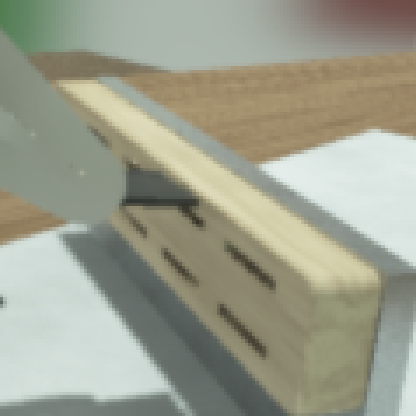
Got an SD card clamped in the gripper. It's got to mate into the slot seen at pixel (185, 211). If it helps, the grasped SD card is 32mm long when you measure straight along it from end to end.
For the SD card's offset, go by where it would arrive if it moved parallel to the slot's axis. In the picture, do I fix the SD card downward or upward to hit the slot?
Fix it downward in the picture.
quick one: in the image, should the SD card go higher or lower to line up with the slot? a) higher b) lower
b
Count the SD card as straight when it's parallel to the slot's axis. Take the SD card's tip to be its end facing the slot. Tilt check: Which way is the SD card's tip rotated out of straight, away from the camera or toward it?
The tip is rotated 4° away from the camera.
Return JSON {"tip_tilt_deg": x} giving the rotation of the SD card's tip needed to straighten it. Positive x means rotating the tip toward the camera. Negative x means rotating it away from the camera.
{"tip_tilt_deg": 4}
